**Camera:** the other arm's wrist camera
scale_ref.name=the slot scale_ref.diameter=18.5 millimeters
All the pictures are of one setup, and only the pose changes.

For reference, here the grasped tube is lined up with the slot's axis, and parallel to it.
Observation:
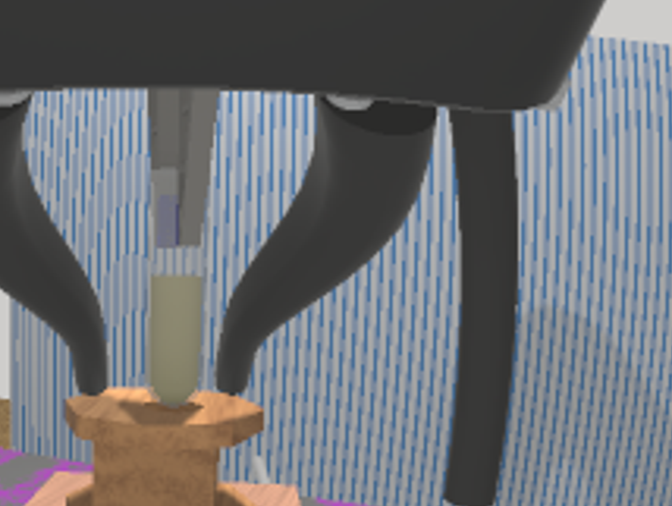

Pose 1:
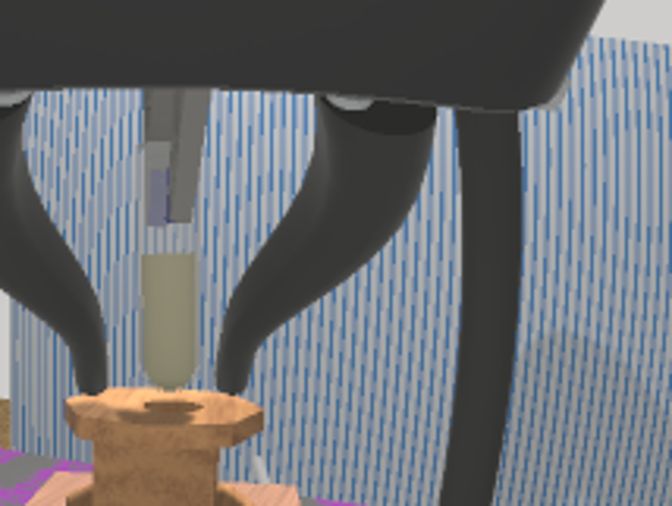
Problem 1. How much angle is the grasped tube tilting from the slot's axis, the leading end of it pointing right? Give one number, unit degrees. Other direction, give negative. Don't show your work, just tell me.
+2

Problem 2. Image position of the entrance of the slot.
[172, 406]

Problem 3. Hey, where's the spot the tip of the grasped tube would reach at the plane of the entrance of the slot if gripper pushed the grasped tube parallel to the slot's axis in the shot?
[169, 413]

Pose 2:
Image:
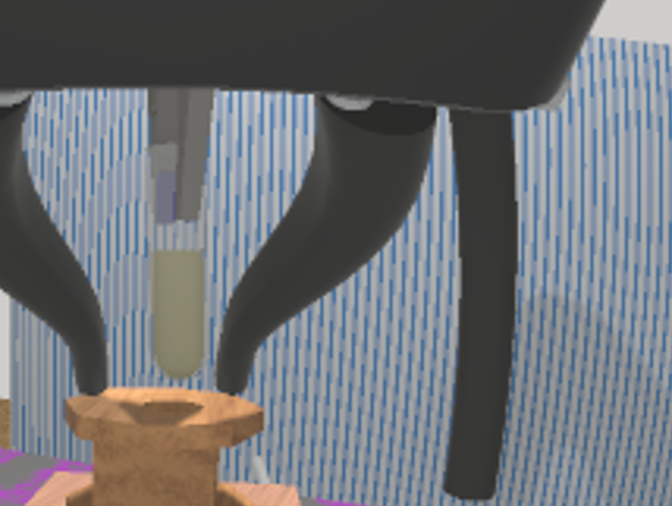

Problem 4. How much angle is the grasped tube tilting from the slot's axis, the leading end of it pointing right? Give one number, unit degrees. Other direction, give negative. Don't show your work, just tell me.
+3

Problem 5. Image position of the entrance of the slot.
[172, 406]

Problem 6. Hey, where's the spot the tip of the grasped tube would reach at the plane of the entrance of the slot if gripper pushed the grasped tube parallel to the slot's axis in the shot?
[179, 405]

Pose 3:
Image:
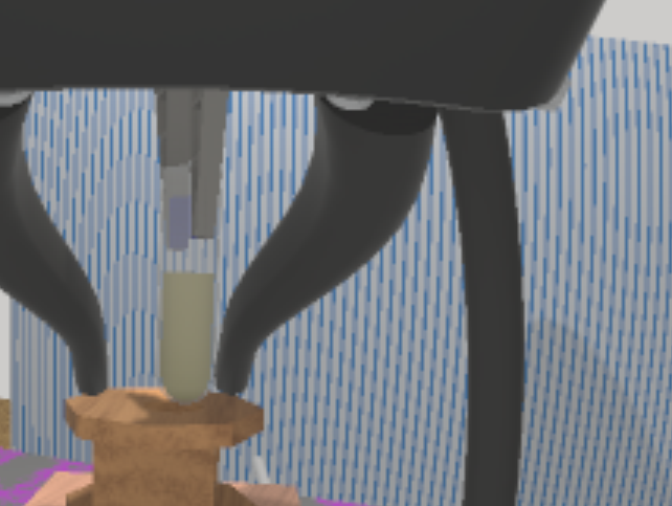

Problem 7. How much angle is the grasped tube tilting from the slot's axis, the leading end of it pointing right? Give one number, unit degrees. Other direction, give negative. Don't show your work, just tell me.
0

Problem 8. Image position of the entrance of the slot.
[172, 406]

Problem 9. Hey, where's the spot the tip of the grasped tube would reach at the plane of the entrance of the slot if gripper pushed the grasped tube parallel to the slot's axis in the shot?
[184, 406]

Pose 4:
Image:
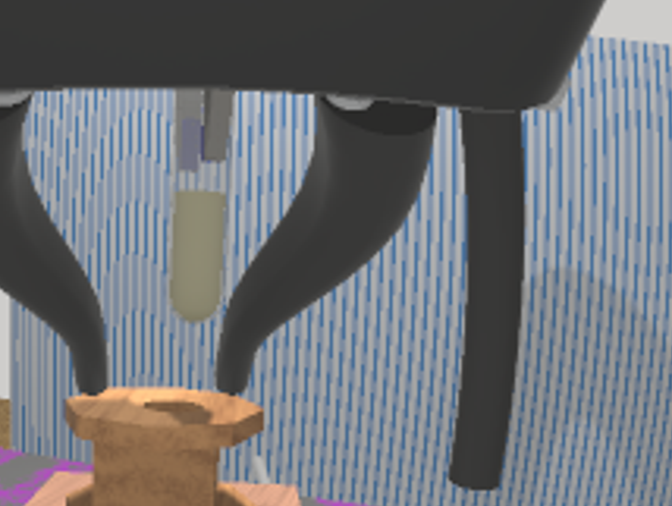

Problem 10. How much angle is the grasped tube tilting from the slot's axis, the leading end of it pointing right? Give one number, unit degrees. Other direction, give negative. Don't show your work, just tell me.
-1

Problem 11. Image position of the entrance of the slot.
[172, 406]

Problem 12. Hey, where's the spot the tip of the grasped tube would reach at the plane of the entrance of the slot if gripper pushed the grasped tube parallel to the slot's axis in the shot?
[190, 405]

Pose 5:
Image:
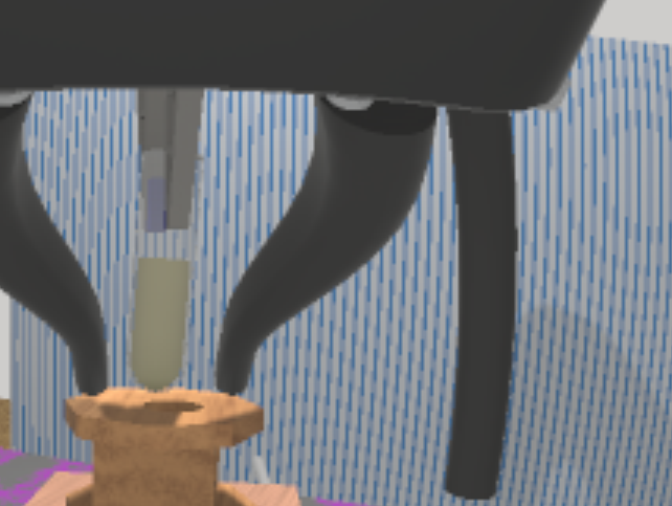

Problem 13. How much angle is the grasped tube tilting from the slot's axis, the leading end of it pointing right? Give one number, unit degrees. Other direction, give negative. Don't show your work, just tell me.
-3

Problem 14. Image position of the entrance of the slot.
[172, 406]

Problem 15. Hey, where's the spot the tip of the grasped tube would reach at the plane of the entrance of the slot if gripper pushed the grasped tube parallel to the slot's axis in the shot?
[153, 408]

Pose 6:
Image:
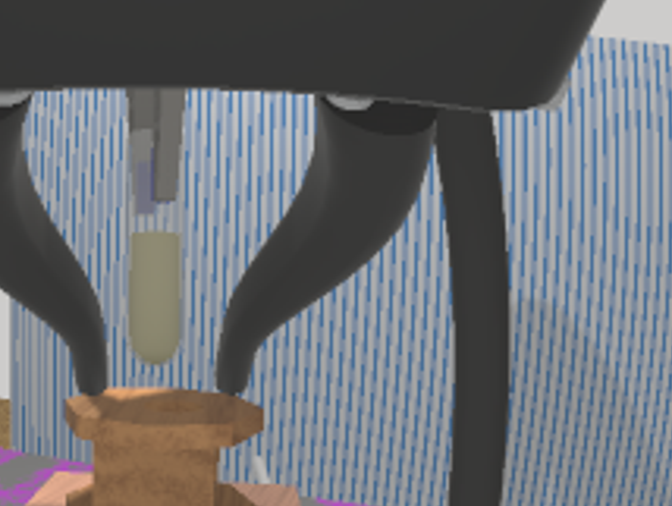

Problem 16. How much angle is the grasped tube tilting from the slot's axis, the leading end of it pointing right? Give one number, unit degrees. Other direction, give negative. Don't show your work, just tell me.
+1

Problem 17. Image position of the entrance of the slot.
[172, 406]

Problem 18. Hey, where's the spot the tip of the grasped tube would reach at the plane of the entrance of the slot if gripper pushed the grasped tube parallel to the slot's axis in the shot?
[153, 406]

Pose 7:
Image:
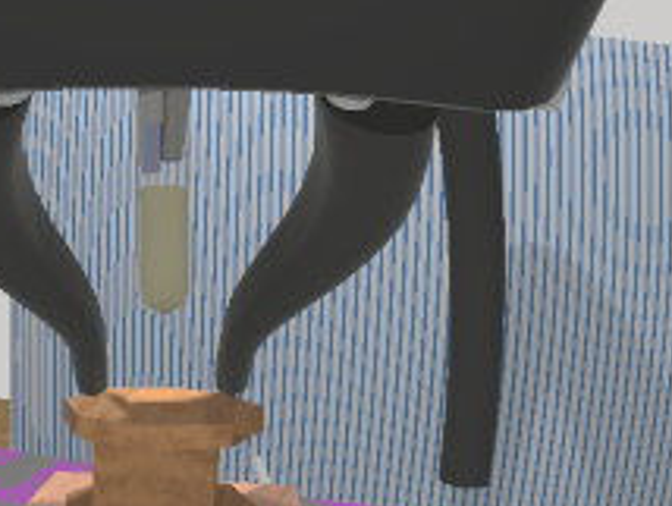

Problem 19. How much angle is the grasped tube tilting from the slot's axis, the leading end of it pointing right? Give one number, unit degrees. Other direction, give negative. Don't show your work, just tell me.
+2

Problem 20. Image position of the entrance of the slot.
[172, 406]

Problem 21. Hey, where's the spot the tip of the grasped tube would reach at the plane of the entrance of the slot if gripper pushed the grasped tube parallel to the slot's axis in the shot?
[162, 400]
